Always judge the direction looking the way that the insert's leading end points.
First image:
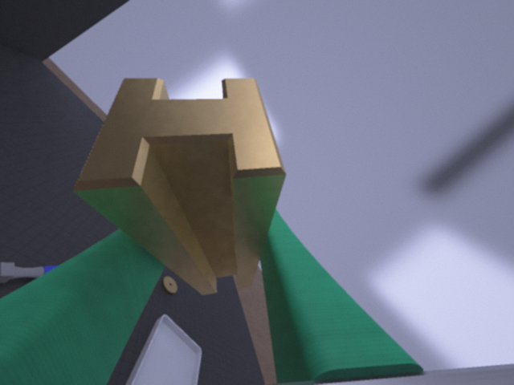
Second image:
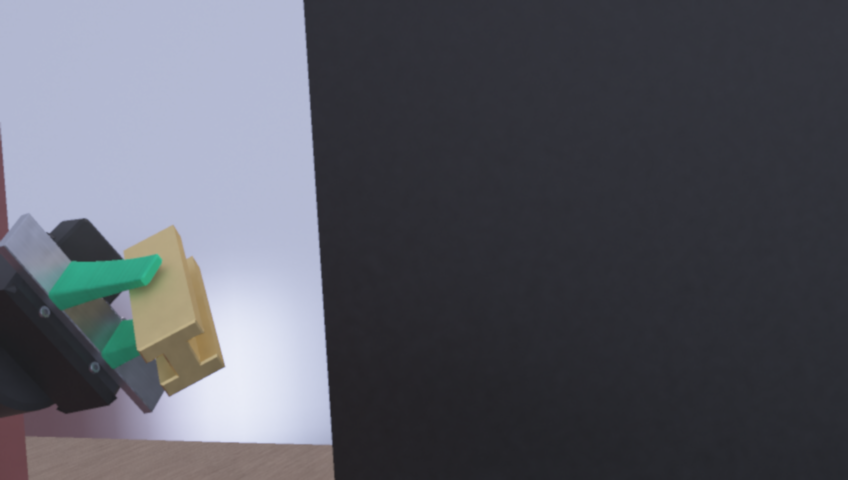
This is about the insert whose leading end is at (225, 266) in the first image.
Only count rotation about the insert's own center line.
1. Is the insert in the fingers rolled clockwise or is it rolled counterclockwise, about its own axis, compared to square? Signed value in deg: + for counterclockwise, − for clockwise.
6
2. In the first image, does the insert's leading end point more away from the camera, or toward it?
away
